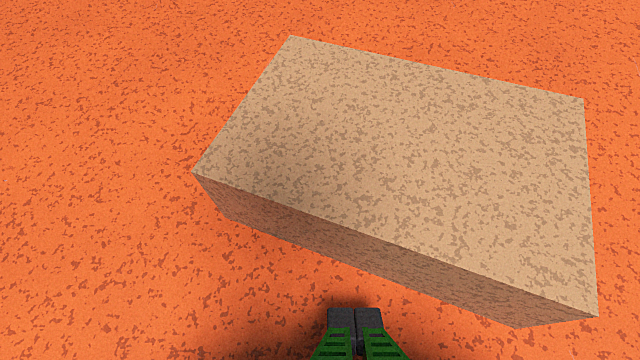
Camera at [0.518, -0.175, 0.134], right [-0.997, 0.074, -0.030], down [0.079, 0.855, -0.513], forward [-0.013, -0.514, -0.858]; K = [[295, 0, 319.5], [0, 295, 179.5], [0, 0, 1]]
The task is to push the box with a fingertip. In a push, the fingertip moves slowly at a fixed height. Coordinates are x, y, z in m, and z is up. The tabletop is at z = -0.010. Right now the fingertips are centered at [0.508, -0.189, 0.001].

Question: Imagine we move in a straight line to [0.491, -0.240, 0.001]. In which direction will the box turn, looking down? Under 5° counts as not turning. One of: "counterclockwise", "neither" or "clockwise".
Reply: neither
